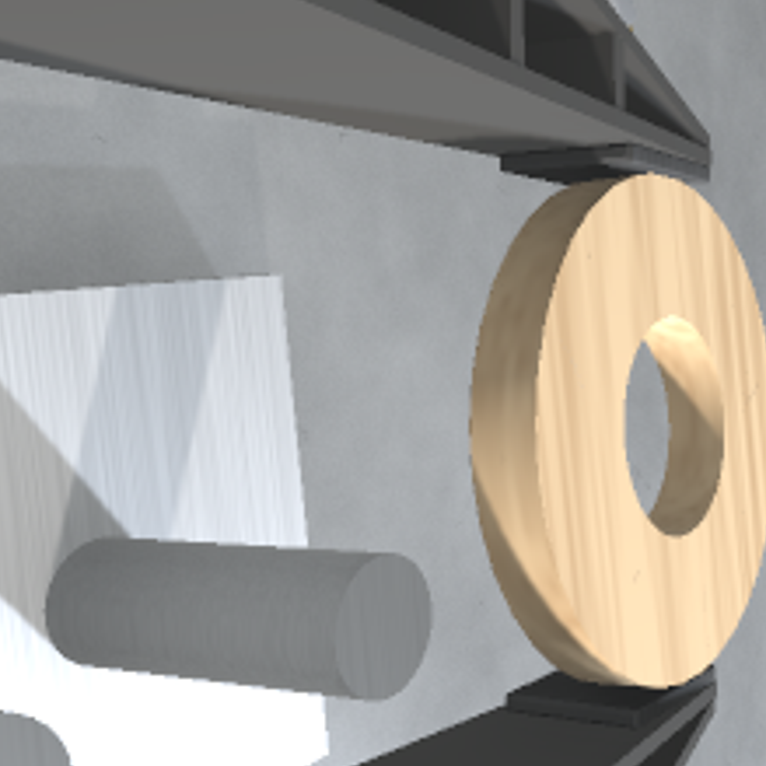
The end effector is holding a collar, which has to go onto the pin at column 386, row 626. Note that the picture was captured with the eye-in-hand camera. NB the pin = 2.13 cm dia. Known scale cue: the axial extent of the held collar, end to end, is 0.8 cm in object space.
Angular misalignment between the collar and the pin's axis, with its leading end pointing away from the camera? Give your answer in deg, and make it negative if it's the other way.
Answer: 1
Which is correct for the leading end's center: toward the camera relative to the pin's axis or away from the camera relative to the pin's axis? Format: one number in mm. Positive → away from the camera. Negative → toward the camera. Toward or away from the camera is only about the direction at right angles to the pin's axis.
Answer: -25.1
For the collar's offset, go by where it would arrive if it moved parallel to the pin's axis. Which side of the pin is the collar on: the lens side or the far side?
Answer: the lens side
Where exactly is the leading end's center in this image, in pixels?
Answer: (619, 427)
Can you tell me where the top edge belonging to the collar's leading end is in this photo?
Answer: (629, 191)
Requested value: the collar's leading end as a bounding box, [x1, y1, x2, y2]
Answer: [467, 183, 723, 682]
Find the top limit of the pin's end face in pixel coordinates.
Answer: (392, 553)
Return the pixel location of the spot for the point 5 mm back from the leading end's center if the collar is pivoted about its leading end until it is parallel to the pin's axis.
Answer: (658, 428)
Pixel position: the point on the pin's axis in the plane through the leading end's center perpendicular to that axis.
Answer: (700, 654)
